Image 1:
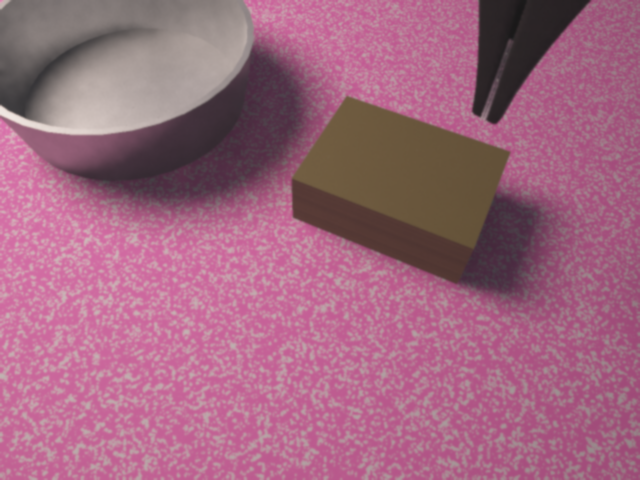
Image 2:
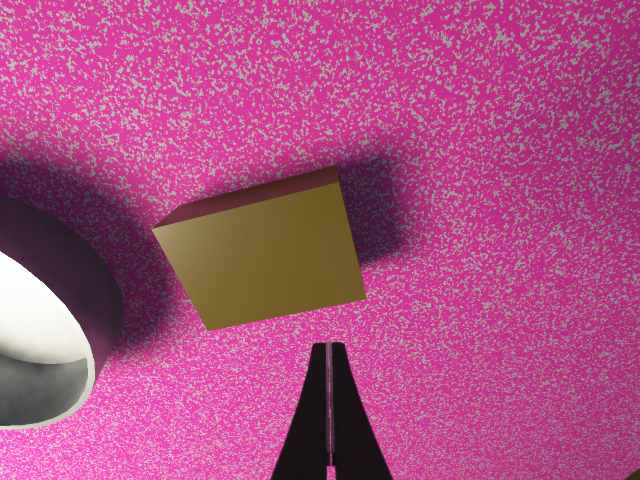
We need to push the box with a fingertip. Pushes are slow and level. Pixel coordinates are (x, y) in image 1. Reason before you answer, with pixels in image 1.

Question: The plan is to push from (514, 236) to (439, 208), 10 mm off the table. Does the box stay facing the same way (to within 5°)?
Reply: Center of mass: (399, 185)
The line of the push goes through the center of mass.
That leaves almost no lever to turn it.
Answer: Yes.
